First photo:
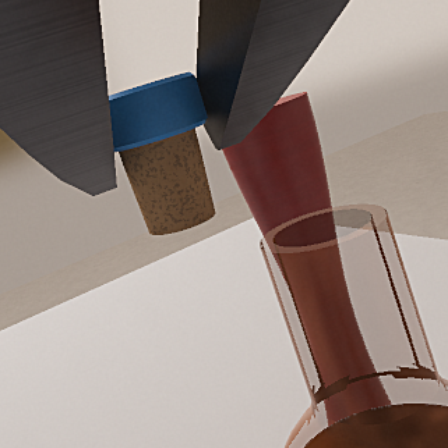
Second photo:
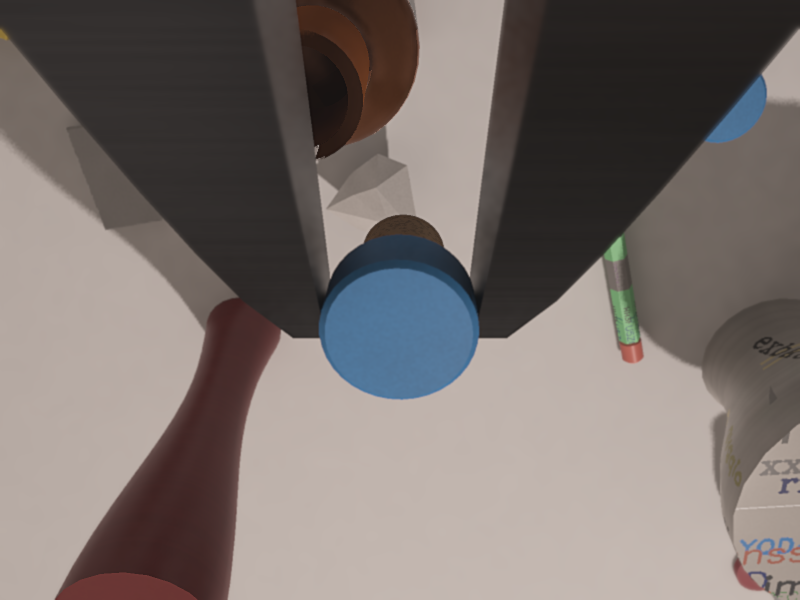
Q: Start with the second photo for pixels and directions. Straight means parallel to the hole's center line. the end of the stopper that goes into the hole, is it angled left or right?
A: right

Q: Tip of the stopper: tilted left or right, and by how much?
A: Right by 1.7°

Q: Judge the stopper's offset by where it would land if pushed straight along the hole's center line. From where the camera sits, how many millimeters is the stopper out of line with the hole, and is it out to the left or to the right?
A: 24.4 mm, to the right

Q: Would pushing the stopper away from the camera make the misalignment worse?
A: Yes
